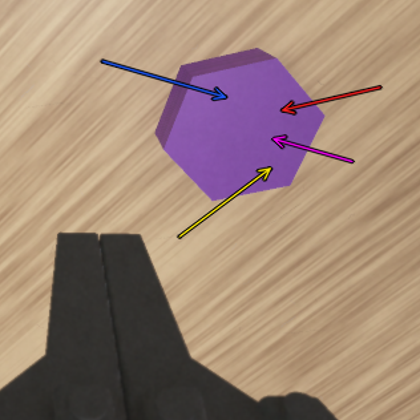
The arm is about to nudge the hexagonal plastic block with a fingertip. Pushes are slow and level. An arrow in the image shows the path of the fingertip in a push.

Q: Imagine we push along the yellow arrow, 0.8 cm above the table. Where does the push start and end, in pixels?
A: From [179, 236] to [269, 168]

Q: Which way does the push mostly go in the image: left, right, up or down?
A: right

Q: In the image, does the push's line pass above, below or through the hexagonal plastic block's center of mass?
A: Below it

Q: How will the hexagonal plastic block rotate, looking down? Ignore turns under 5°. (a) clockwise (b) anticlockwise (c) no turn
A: b
